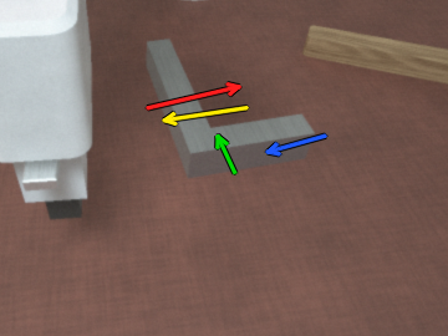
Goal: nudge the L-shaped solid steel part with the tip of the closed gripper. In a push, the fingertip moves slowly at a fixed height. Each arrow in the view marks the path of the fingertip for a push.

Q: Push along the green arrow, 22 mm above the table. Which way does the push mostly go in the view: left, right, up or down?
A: up

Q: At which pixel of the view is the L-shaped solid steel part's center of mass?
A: [203, 114]

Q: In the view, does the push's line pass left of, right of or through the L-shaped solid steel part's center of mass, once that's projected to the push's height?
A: Through it

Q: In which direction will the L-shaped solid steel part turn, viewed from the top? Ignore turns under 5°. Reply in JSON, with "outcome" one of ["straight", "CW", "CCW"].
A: {"outcome": "straight"}
